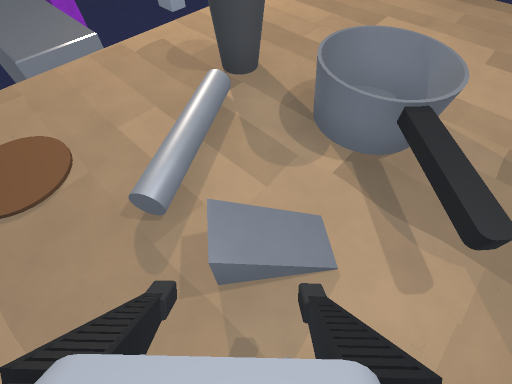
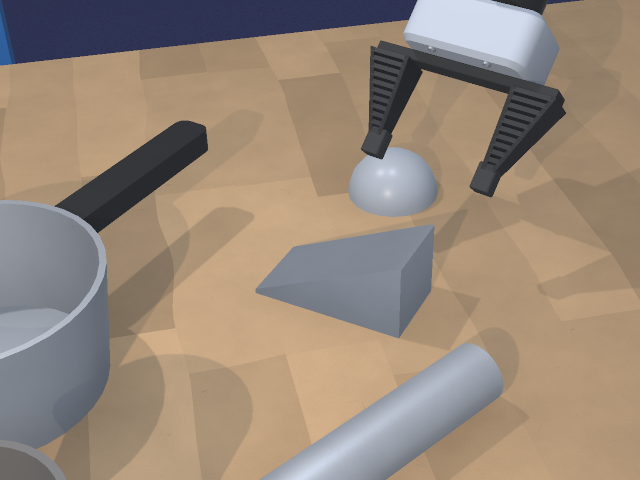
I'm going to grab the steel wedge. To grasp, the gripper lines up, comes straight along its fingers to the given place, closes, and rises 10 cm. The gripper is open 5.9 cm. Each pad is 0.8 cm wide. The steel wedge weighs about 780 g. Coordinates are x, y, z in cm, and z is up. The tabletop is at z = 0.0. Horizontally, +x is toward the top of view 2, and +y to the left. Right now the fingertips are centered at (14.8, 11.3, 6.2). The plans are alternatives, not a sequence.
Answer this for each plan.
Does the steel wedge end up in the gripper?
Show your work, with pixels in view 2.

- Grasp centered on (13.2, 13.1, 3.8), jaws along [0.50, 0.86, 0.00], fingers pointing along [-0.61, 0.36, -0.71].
Open fingertips: (346, 212) and (441, 241)
Their height above the table: 3.8 cm
Way in: clear.
The fingers overlap it by 0.6 cm from their tips.
They meet a corner or a slope.
That's too steep for friction to hold.
Answer: No

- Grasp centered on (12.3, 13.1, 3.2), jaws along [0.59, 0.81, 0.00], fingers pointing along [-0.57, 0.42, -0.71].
Open fingertips: (349, 226) and (439, 262)
Their height above the table: 3.2 cm
Way in: clear.
The fingers overlap it by 1.7 cm from their tips.
They meet a corner or a slope.
That's too steep for friction to hold.
Answer: No
